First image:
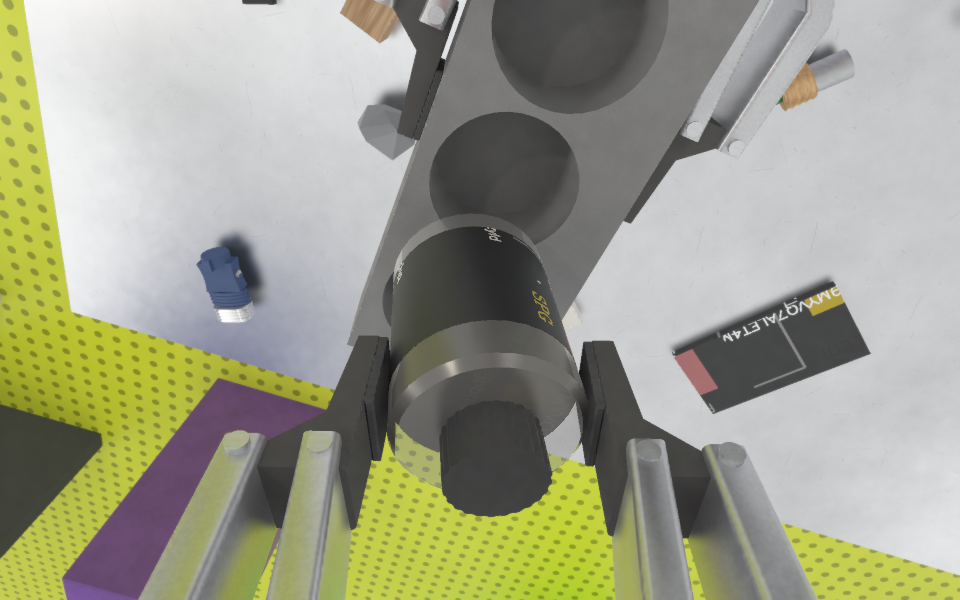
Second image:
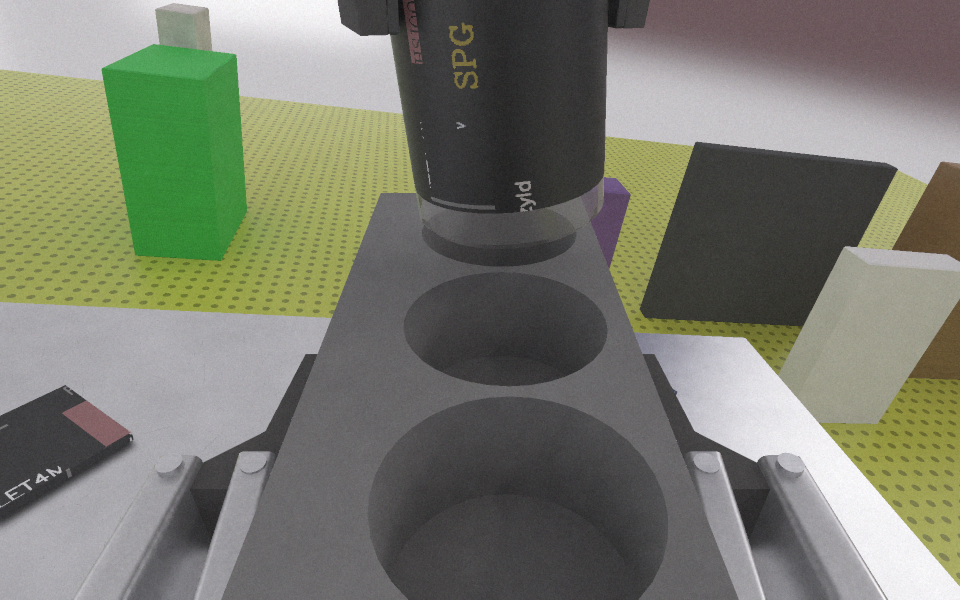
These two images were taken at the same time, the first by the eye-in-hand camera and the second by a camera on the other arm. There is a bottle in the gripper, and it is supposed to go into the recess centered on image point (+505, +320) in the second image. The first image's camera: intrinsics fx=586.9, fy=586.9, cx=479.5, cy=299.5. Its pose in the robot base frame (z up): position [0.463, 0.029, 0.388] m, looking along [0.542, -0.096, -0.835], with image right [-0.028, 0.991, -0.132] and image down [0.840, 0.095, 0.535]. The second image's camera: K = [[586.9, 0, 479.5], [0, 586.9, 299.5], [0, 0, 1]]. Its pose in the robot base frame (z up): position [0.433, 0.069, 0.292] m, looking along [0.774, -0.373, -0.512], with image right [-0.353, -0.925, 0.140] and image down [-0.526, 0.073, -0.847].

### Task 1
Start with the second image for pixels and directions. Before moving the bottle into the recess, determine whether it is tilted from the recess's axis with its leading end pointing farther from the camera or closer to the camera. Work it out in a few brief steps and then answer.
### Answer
Leading end at (510, 209)
30 mm back along its center line: (501, 81)
If it were straight, that would be at (514, 79)
The difference has a component of 0.8 px closer to the camera
At about 0.95 px/mm, that's 0.8 / 0.95 = 0.8 mm
Its back end leans asin(0.8 / 30) = 2° that way, so its leading end points farther from the camera
Answer: Farther
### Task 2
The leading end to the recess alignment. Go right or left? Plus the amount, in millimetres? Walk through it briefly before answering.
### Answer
Leading end at (510, 209), recess at (505, 320)
Gap along the axis ≈ 16.6 mm
Pushed straight in, it lands at (509, 269)
Its miss has a component of 2.6 px right
Scale that way ≈ 4.17 px/mm
Offset = 2.6 / 4.17 = 0.6 mm
Answer: Left, 0.6 mm
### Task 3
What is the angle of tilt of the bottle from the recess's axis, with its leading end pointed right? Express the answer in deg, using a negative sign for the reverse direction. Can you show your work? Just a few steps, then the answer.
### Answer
Leading end at (510, 209)
30 mm back along its center line: (501, 81)
If it were straight, that would be at (514, 79)
The difference has a component of 12.7 px left
At about 4.65 px/mm, that's 12.7 / 4.65 = 2.7 mm
Its back end leans asin(2.7 / 30) = 5° that way, so its leading end points right
Answer: 5
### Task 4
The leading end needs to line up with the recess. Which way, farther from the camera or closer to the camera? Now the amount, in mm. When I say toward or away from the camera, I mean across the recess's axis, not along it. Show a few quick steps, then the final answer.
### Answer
The second image: leading end at (510, 209), recess at (505, 320)
The first image: leading end at (468, 276), recess at (504, 186)
Let g be the gap along the axis, d the offset away from the second image's camera, and s the offset to the right in the second image
s ≈ 0.6 mm
In the second image it looks 27.0 mm out along the axis: 0.83 g + 0.55 d = 27.0
In the first image it looks -12.8 mm across the axis (right is positive): -0.51 d - 0.86 s = -12.8
Solving: g = 16.6 mm, d = 24.1 mm
Answer: Closer, 24.1 mm
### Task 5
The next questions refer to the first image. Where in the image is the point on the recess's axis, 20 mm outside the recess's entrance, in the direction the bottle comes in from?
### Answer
(506, 217)
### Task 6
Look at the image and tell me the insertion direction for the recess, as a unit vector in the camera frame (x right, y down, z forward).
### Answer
[0.00, -0.58, 0.82]
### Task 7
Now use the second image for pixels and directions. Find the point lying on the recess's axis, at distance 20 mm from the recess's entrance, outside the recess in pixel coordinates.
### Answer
(507, 239)
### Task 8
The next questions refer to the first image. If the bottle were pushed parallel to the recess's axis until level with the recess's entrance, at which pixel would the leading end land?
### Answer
(469, 248)
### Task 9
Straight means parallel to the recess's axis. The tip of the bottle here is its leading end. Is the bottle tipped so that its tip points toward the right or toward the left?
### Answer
Its tip points toward the left.
